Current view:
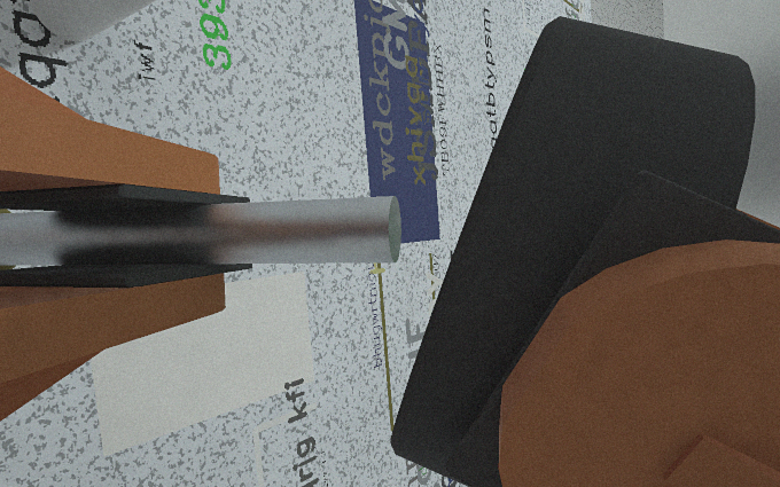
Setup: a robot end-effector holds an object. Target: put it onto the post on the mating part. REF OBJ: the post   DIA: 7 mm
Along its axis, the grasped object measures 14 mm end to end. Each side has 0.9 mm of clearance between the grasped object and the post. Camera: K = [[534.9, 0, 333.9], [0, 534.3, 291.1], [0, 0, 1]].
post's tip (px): (395, 229)
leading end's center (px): (466, 248)
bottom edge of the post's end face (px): (395, 262)
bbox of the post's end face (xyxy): [388, 196, 401, 262]
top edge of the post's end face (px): (394, 196)
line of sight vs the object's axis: 88 degrees
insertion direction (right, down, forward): [-0.95, -0.01, 0.30]
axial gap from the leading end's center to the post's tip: 7.3 mm
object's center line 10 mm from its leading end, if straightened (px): (572, 246)
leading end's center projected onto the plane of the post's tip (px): (396, 249)
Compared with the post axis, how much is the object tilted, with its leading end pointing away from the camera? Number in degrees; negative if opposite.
-1
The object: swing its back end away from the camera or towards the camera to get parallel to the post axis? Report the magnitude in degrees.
towards, 1 degree
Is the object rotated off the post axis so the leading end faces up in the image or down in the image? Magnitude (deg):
up, 20 degrees
